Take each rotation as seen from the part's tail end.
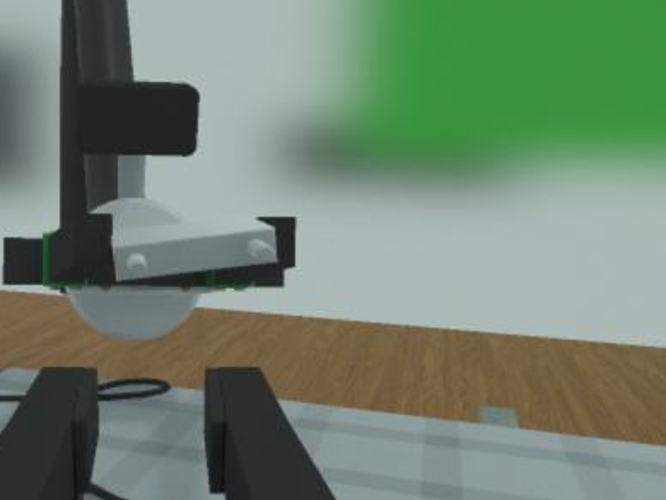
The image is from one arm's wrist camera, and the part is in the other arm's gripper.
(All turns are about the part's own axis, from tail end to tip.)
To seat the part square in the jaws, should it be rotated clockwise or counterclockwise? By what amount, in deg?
8° counterclockwise
